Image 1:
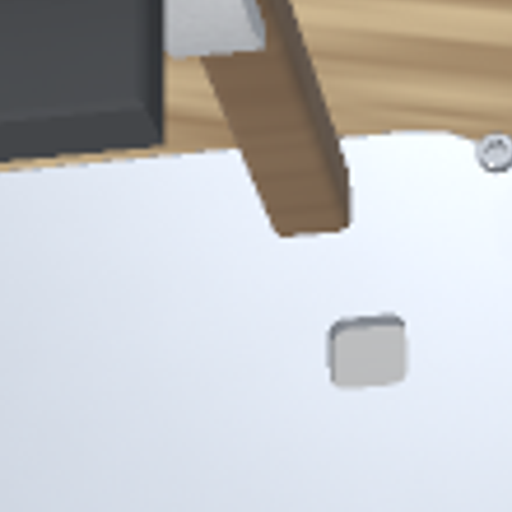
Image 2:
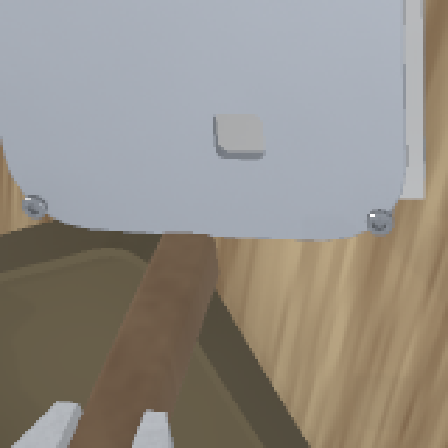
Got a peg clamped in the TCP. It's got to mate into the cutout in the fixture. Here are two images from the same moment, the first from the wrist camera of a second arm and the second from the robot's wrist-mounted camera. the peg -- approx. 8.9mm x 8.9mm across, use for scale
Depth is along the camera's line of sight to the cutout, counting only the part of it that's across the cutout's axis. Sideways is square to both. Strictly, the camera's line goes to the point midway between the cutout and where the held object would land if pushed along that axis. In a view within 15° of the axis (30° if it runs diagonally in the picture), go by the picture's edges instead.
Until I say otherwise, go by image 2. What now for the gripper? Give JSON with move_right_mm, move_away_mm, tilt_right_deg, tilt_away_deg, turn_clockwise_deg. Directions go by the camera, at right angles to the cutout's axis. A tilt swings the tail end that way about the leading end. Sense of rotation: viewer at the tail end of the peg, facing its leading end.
{"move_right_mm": -0.3, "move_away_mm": -0.2, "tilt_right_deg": 0, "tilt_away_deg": 0, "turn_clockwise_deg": 0}

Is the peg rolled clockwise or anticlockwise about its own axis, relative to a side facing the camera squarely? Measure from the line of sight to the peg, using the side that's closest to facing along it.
anticlockwise
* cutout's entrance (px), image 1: (367, 351)
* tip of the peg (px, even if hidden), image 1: (312, 201)
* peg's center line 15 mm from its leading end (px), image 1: (286, 135)
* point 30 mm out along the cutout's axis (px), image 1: (326, 247)
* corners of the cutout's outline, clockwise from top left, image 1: (327, 320), (404, 312), (408, 383), (330, 391)
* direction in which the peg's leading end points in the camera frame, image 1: [0.01, 0.43, 0.90]
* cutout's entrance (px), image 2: (238, 136)
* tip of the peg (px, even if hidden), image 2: (191, 254)
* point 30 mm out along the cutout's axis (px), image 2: (204, 217)
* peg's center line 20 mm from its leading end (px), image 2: (160, 330)
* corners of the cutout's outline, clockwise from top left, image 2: (211, 113), (262, 114), (265, 160), (216, 158)
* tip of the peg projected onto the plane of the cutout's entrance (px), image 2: (239, 138)
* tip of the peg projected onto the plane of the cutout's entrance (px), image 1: (370, 349)
